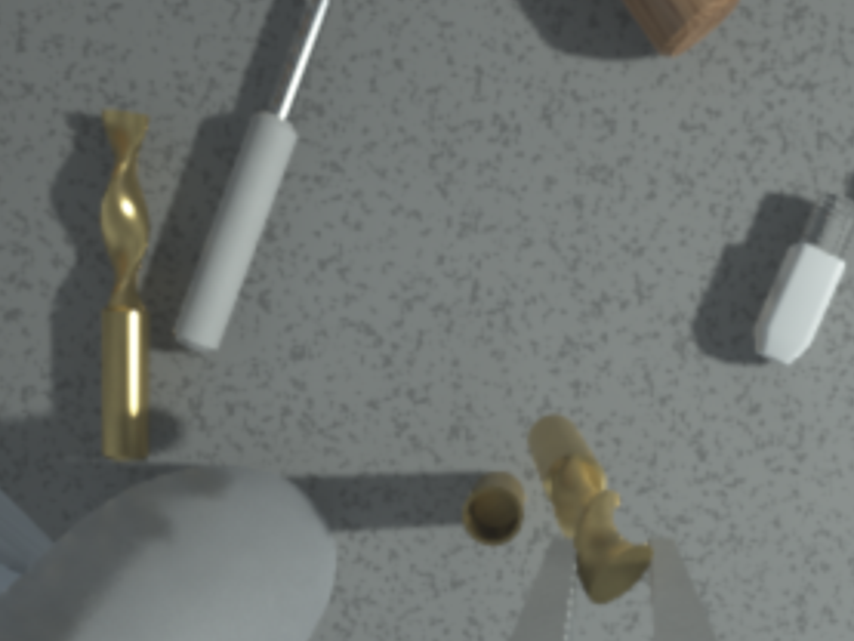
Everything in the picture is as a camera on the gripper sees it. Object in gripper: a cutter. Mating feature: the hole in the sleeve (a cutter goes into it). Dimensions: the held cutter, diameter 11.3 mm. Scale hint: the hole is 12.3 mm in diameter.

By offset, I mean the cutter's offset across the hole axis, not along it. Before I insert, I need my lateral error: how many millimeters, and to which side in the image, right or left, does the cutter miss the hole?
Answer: 14 mm, right
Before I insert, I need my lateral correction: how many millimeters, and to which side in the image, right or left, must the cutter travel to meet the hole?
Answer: 14 mm, left
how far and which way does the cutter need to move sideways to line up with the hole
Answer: 14 mm left
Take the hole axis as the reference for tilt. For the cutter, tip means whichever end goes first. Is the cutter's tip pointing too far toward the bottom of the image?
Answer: No
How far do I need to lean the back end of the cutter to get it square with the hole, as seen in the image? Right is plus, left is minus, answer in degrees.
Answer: -5°
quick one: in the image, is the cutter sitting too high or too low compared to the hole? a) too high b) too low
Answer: a
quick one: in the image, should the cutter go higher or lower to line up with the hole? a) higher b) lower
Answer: b
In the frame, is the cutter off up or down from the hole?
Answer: up
